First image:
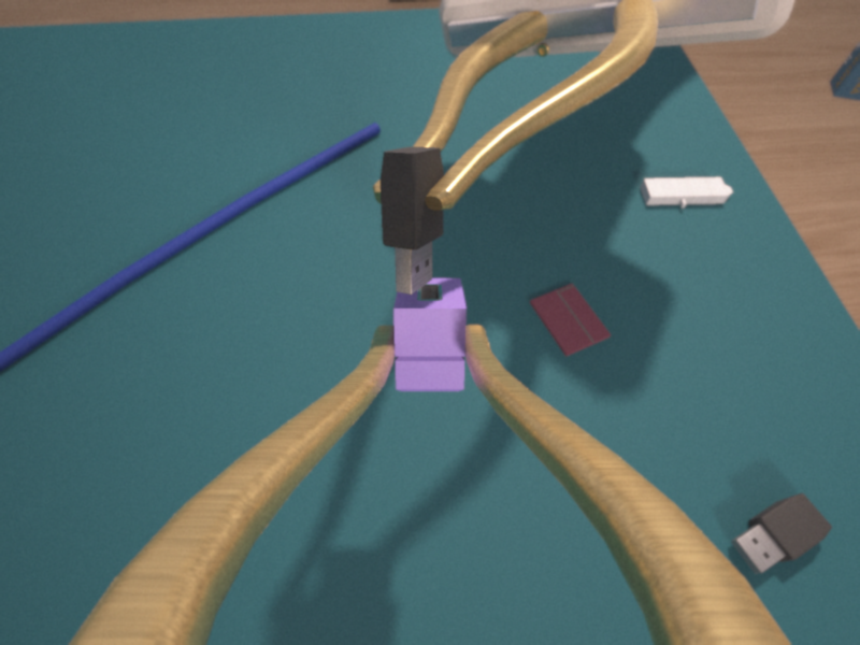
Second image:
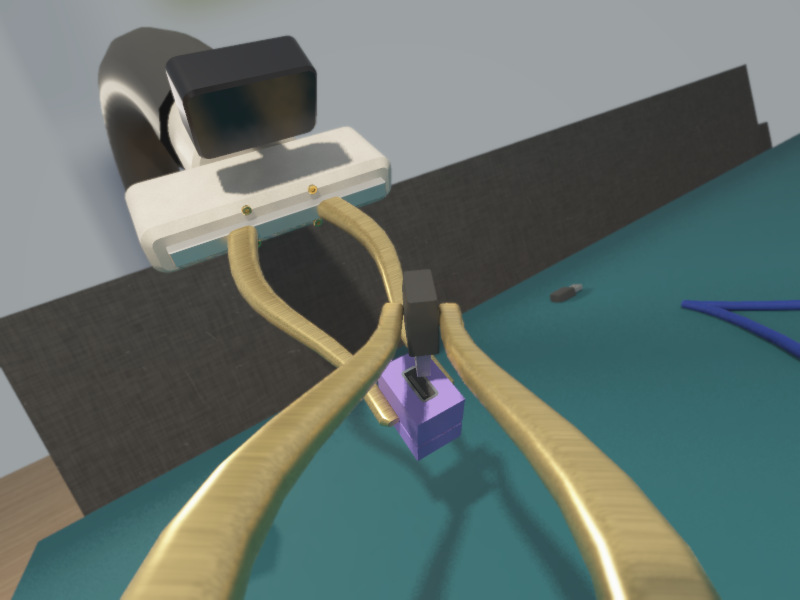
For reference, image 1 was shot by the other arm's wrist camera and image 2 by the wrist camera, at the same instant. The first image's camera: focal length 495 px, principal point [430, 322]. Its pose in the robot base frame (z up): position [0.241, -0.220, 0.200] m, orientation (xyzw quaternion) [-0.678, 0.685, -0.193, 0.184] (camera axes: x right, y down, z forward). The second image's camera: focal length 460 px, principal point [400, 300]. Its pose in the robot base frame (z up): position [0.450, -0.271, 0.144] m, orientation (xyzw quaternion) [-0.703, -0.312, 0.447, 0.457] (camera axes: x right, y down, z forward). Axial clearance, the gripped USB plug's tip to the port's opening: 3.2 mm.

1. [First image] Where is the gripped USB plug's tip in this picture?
[414, 286]
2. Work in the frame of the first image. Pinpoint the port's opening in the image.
[429, 292]
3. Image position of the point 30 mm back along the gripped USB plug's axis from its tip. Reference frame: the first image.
[412, 165]
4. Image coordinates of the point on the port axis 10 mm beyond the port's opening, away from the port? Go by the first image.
[429, 255]
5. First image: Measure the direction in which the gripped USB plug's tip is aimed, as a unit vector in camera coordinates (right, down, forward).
[0.00, 0.91, 0.42]
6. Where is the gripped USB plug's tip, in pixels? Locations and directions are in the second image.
[422, 362]
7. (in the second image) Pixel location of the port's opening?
[419, 383]
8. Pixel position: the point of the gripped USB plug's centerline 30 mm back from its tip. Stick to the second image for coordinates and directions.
[419, 294]
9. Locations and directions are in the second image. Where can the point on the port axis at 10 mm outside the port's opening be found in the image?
[419, 364]
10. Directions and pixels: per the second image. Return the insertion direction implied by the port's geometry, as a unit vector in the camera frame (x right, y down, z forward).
[0.03, 0.72, 0.70]
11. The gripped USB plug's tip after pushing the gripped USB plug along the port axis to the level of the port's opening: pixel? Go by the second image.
[421, 368]
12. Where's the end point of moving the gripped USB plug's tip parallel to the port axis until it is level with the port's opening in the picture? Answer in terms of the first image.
[414, 297]
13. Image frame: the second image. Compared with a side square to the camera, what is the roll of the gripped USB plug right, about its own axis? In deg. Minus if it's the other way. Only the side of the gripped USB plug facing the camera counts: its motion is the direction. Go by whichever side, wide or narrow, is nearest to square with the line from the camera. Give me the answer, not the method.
6
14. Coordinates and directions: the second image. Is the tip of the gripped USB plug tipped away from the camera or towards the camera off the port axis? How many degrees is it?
Towards, 2 deg
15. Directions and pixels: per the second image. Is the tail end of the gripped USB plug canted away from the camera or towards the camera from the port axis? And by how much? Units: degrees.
Away, 2 deg
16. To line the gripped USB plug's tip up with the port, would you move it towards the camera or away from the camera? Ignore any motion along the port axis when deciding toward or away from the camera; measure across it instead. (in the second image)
Towards
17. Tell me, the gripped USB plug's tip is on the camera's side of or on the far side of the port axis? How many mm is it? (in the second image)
Far side, 6.0 mm
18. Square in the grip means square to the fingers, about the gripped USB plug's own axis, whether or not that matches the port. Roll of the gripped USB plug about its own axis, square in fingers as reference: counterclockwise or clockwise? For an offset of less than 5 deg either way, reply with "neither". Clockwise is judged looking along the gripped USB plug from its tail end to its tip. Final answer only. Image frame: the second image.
Counterclockwise
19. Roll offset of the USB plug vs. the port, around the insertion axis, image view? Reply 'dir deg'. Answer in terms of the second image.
cw 26
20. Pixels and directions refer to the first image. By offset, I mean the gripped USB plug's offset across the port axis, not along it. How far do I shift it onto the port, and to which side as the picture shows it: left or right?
4.0 mm to the right
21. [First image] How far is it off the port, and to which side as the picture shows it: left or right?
4.0 mm to the left
